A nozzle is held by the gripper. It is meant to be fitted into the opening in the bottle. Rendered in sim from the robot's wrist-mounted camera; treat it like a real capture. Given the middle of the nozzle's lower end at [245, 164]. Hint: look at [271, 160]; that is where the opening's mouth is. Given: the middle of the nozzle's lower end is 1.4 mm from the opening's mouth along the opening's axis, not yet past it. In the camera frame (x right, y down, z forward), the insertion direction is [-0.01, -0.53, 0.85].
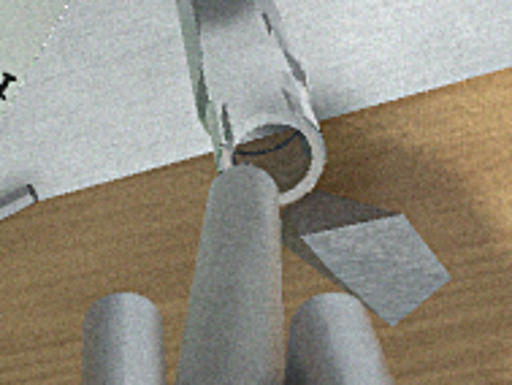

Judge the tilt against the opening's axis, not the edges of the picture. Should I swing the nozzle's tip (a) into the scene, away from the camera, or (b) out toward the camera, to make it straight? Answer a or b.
b
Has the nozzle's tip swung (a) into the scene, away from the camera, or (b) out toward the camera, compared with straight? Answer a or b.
a
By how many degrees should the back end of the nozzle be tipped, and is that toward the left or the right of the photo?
4°, toward the right.
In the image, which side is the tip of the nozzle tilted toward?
Right
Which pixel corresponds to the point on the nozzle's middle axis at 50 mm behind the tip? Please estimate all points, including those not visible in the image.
[238, 267]
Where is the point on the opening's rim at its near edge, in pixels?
[262, 125]
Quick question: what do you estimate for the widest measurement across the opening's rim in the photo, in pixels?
82 px
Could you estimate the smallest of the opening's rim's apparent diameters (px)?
71 px
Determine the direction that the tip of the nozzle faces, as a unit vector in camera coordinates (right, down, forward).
[0.14, -0.35, 0.93]
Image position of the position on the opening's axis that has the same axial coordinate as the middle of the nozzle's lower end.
[273, 164]
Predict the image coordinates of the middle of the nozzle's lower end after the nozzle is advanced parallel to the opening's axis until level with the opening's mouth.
[244, 161]
